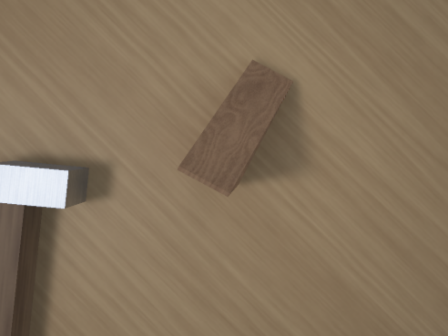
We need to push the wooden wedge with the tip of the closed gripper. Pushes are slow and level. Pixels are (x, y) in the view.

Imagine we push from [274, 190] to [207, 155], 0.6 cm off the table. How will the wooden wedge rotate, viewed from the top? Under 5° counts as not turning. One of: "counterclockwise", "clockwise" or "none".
clockwise
